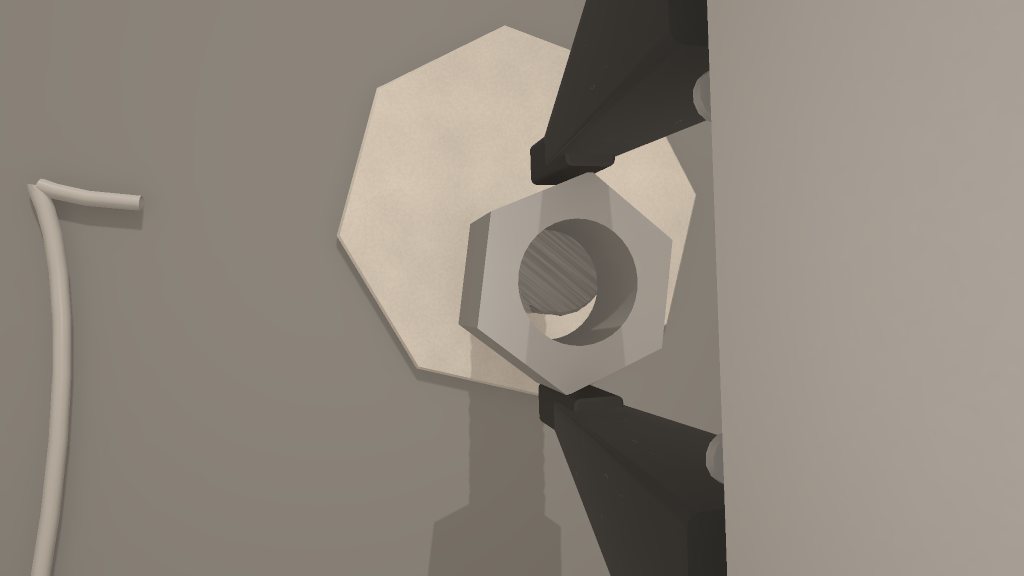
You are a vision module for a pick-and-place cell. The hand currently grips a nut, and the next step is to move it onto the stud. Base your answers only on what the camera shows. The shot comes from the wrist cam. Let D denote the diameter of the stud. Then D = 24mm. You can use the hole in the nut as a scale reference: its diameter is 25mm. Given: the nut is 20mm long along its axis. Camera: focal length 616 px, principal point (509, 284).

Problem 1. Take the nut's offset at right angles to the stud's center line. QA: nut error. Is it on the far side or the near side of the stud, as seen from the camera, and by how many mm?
Near side, 4.4 mm

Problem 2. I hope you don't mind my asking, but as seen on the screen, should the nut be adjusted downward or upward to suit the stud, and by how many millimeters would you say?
Upward, 4.2 mm
